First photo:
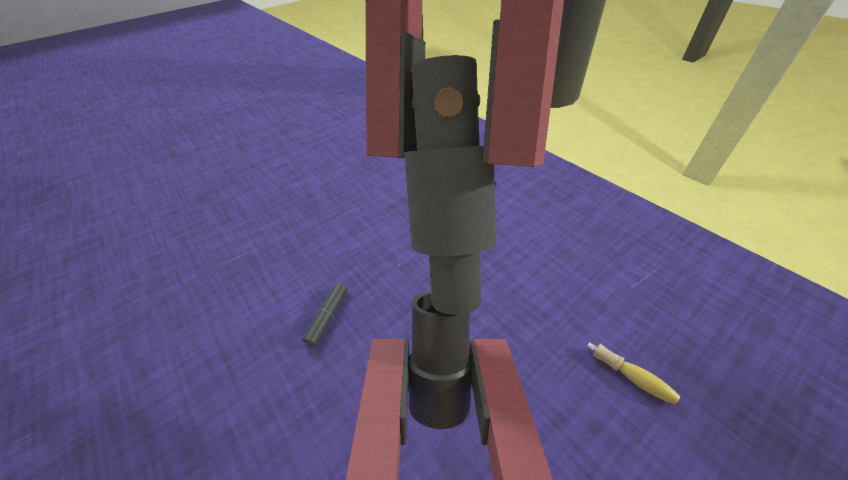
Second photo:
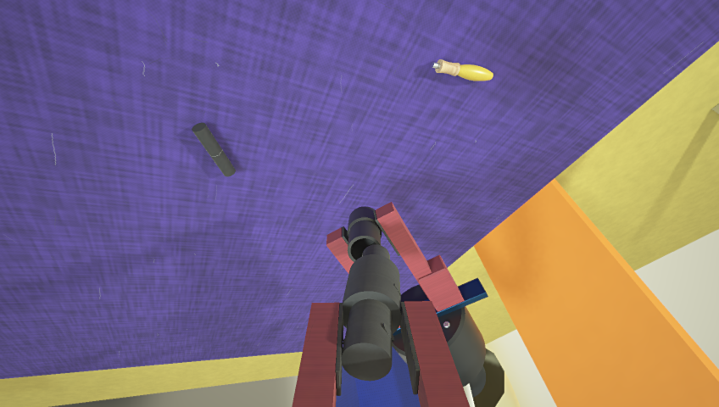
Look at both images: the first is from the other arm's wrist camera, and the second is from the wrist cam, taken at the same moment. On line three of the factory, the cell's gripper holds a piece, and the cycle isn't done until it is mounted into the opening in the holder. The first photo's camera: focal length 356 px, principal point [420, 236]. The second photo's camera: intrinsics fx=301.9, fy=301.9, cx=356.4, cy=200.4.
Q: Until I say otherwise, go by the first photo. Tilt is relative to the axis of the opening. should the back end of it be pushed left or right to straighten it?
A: right
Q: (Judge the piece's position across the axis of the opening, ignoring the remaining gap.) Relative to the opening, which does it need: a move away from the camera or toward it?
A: away
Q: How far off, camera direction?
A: 5.2 mm too close to the camera.
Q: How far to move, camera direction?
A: 5.2 mm away from the camera.
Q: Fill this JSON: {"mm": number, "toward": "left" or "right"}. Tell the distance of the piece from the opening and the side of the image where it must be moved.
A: {"mm": 5.6, "toward": "left"}
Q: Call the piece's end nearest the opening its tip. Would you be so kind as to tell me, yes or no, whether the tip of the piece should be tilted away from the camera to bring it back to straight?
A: Yes
